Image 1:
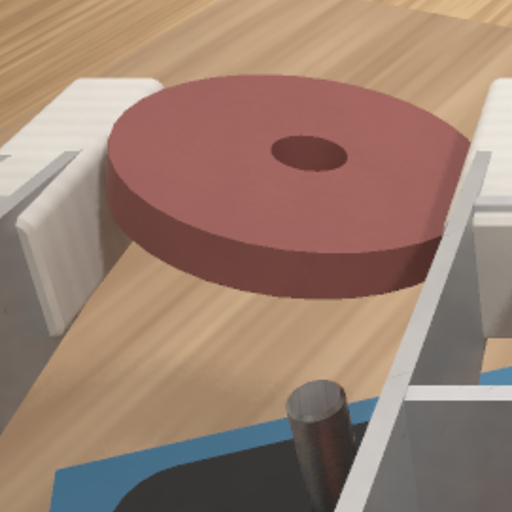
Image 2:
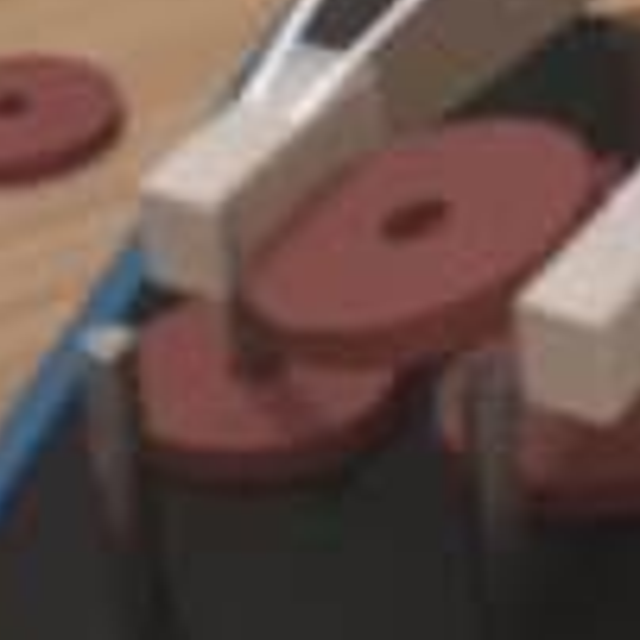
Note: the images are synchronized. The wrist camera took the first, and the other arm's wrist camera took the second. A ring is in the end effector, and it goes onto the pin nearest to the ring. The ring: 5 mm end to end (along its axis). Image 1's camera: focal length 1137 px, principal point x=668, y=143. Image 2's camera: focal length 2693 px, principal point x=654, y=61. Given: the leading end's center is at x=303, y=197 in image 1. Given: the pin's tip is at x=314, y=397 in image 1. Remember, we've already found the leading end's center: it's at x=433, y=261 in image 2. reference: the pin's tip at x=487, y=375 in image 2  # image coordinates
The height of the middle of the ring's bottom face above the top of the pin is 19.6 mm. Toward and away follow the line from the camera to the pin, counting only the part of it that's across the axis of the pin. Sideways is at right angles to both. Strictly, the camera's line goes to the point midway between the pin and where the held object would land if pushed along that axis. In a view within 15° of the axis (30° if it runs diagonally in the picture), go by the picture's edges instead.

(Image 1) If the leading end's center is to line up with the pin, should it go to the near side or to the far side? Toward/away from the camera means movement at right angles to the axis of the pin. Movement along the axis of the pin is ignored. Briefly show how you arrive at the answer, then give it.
Image 1: leading end at x=303, y=197, pin at x=314, y=397
Image 2: leading end at x=433, y=261, pin at x=487, y=375
Let g be the gap along the axis, d the offset away from image 1's camera, and s the offset to the right in image 1
s ≈ 3.2 mm
In image 1 it looks 20.0 mm out along the axis: 0.73 g + 0.68 d - 0.01 s = 20.0
In image 2 it looks 11.8 mm out along the axis: 0.82 g - 0.56 d + 0.12 s = 11.8
Solving: g = 19.6 mm, d = 8.4 mm
Final answer: near side

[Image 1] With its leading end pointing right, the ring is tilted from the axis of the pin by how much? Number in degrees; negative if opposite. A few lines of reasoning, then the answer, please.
Leading end at x=303, y=197
10 mm back along its center line: x=315, y=110
If it were straight, that would be at x=285, y=114
The difference has a component of 30.3 px right
At about 10.59 px/mm, that's 30.3 / 10.59 = 2.9 mm
Its back end leans asin(2.9 / 10) = 17° that way, so its leading end points left
Final answer: -17

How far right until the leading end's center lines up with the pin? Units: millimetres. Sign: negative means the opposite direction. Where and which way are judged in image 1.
-3.2

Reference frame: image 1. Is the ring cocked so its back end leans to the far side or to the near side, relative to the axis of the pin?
far side
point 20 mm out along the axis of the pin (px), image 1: x=279, y=247
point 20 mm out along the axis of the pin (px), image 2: x=479, y=216
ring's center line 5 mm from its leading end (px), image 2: x=416, y=221
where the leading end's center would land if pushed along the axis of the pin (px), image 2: x=443, y=419
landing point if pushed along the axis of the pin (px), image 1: x=333, y=339
